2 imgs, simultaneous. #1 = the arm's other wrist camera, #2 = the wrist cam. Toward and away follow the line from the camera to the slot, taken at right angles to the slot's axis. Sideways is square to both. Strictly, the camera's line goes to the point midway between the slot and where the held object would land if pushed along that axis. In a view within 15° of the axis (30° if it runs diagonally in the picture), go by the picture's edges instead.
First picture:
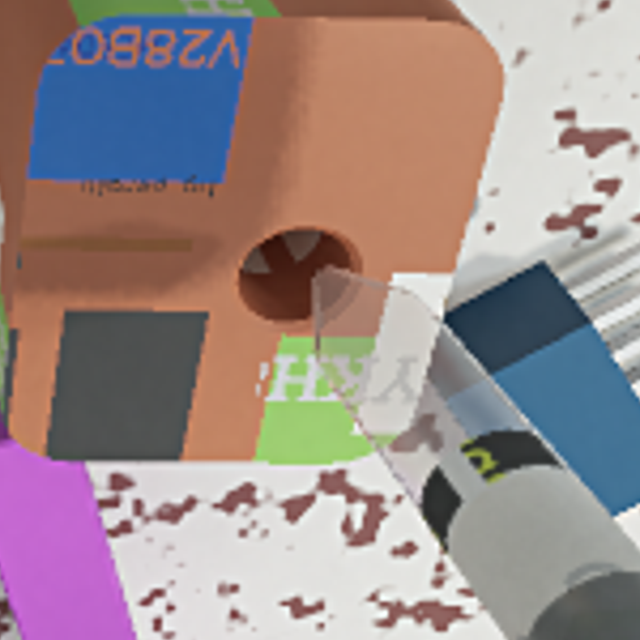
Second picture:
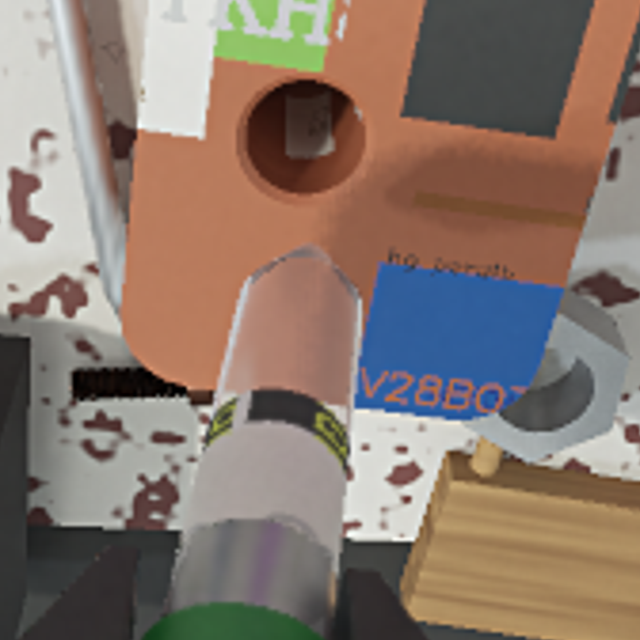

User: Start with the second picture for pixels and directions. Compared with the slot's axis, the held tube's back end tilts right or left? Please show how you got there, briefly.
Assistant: Tip at (309, 256)
50 mm back along its center line: (262, 537)
If it were straight, that would be at (318, 523)
The difference has a component of 57.4 px left
At about 11.48 px/mm, that's 57.4 / 11.48 = 5.0 mm
Its back end leans asin(5.0 / 50) = 6° that way, so its tip points right
Final answer: left
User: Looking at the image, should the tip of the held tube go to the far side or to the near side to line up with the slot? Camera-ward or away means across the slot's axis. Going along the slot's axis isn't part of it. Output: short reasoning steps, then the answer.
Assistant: The second picture: tip at (309, 256), slot at (305, 142)
The first picture: tip at (327, 279), slot at (297, 281)
Let g be the gap along the axis, d the offset away from the second picture's camera, and s the offset to the right in the second picture
s ≈ 0.0 mm
In the second picture it looks 13.0 mm out along the axis: 0.39 g + 0.92 d = 13.0
In the first picture it looks 1.3 mm out along the axis: 0.64 g - 0.72 d - 0.27 s = 1.3
Solving: g = 12.1 mm, d = 9.0 mm
Final answer: near side
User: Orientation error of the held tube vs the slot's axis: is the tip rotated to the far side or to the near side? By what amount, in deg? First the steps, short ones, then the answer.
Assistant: Tip at (309, 256)
50 mm back along its center line: (262, 537)
If it were straight, that would be at (318, 523)
The difference has a component of 13.8 px to the far side
At about 8.86 px/mm, that's 13.8 / 8.86 = 1.6 mm
Its back end leans asin(1.6 / 50) = 2° that way, so its tip points to the near side
Final answer: 2 degrees to the near side
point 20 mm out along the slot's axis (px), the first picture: (349, 381)
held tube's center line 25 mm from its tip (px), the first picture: (429, 410)
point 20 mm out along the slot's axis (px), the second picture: (308, 215)
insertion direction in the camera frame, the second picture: [-0.01, -0.60, 0.80]
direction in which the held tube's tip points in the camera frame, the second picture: [0.09, -0.62, 0.78]
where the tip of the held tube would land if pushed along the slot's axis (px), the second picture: (308, 210)
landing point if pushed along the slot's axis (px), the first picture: (296, 222)
